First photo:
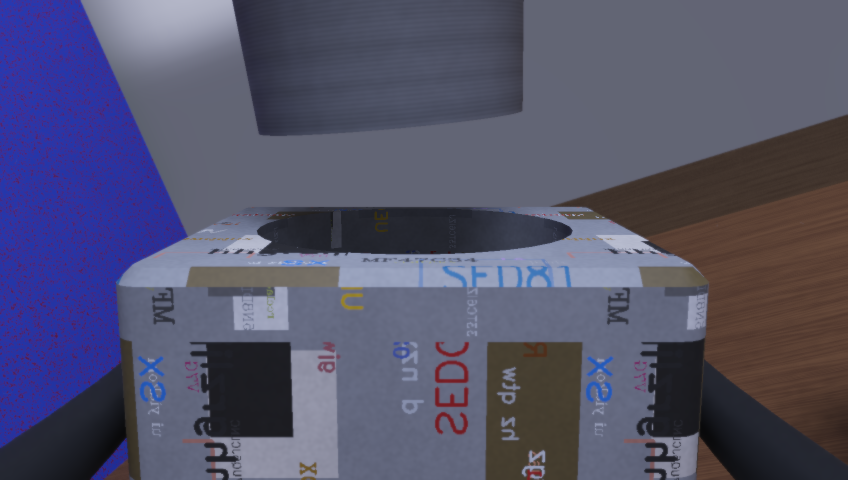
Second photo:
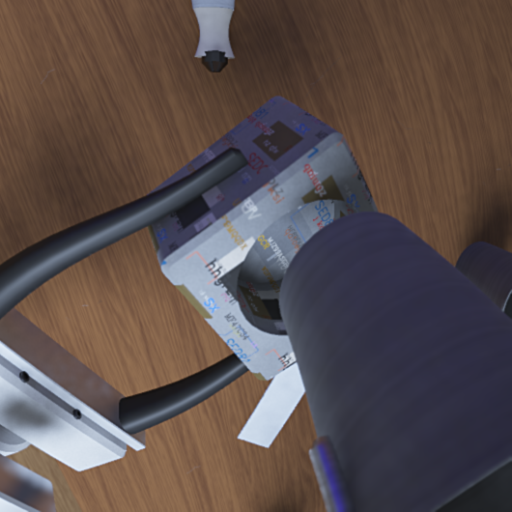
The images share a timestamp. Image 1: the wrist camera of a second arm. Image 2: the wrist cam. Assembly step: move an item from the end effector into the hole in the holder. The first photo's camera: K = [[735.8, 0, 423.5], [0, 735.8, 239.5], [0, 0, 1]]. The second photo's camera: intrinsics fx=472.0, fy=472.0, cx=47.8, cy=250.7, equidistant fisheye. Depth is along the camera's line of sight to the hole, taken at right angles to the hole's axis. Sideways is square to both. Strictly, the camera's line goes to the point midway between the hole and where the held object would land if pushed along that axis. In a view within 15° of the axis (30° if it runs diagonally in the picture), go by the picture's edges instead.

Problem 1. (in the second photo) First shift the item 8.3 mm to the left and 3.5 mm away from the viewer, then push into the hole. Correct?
Not yet. Tilt the item's rear end 2 degrees to the right and 5 degrees away from the viewer, pivoting on its leading end. Then make that move, and guide it straight in.
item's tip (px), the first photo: [391, 120]
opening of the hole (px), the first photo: [415, 226]
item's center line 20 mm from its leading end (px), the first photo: [380, 6]
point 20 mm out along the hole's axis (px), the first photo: [414, 110]
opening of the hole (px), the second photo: [311, 273]
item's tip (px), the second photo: [351, 284]
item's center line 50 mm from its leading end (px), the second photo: [429, 409]
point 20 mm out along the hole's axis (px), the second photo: [337, 311]
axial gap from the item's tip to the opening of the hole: 18.2 mm
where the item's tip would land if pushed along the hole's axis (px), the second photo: [325, 251]
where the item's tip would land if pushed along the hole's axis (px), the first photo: [392, 220]

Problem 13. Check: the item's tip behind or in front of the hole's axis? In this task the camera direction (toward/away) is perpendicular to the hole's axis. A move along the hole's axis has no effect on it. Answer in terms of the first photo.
behind

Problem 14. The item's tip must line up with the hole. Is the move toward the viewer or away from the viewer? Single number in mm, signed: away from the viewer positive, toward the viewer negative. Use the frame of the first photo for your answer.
-8.0
